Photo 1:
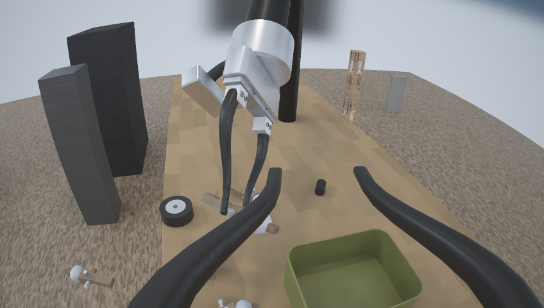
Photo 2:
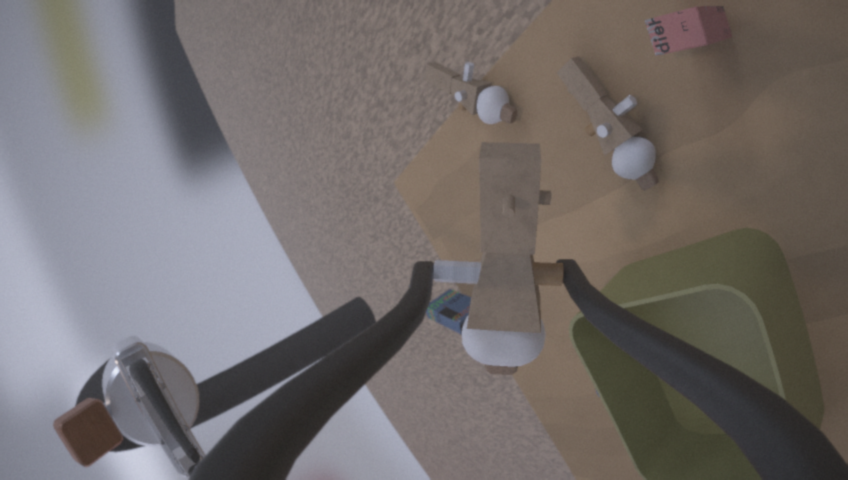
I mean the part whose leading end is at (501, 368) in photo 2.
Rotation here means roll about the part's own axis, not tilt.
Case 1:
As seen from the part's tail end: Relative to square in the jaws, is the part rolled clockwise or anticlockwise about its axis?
Clockwise
